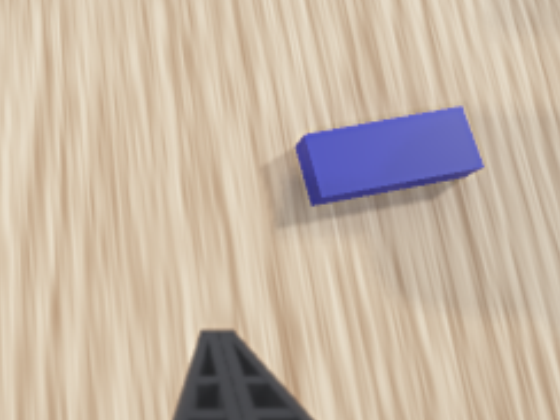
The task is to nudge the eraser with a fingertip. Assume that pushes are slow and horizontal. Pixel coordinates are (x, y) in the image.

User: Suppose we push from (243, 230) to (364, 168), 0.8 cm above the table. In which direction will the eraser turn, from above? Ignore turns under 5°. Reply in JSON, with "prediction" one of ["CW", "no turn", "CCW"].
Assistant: {"prediction": "no turn"}
